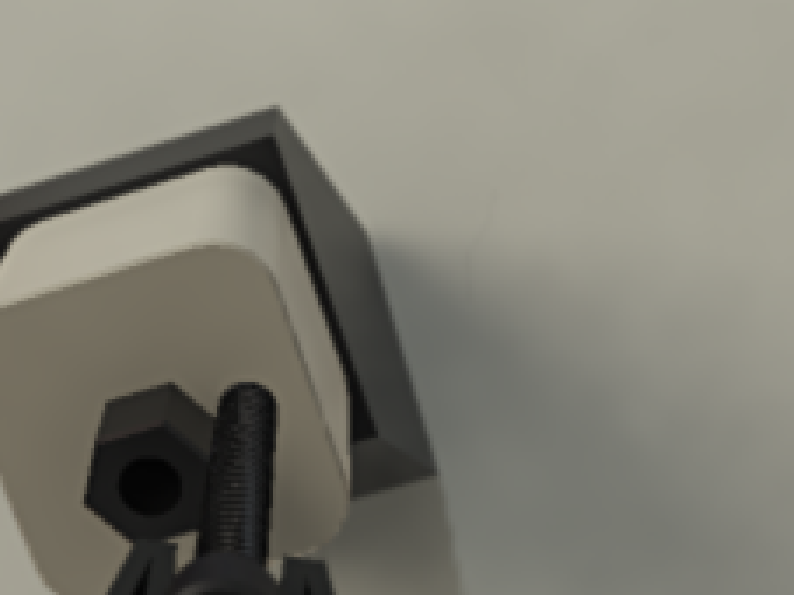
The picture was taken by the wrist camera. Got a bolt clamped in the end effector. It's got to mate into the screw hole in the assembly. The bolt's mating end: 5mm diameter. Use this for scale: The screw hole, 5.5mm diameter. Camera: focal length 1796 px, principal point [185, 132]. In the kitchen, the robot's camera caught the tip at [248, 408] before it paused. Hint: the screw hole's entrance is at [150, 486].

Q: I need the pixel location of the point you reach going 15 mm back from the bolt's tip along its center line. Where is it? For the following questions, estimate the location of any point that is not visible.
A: [238, 490]
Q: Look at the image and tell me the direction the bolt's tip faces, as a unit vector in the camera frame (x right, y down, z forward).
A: [0.08, -0.25, 0.97]
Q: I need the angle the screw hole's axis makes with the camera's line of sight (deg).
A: 26
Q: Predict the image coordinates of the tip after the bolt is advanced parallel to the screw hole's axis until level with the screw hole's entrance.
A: [250, 384]
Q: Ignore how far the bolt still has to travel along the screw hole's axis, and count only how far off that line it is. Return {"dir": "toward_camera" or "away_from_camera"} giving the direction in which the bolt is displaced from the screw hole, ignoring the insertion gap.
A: {"dir": "toward_camera"}
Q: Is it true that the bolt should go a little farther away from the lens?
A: Yes
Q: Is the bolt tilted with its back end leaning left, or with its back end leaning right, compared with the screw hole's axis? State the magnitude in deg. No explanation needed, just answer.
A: 0 degrees
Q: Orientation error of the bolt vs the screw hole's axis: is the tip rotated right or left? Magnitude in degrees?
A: 0 degrees
